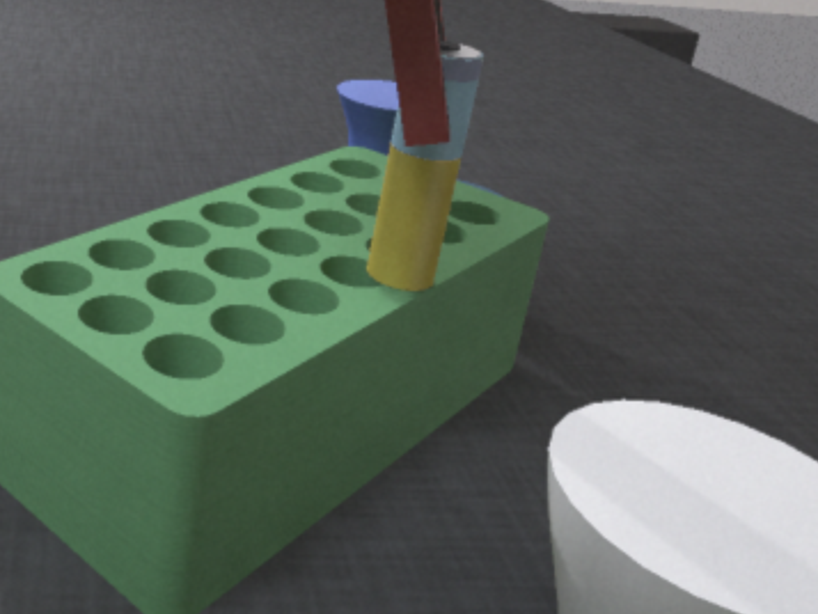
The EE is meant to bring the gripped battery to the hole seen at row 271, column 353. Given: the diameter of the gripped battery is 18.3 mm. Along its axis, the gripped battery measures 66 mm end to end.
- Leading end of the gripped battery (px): [399, 275]
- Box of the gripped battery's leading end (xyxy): [366, 259, 433, 291]
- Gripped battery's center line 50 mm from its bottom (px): [435, 104]
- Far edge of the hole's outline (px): [356, 257]
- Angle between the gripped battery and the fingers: 17 deg
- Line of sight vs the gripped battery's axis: 64 deg
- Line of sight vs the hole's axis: 64 deg
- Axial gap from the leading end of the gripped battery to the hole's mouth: 1.8 mm
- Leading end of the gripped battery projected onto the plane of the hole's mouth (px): [398, 281]
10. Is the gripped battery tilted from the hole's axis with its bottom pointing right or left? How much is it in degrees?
Left, 1 deg
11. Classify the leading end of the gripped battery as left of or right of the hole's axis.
Right
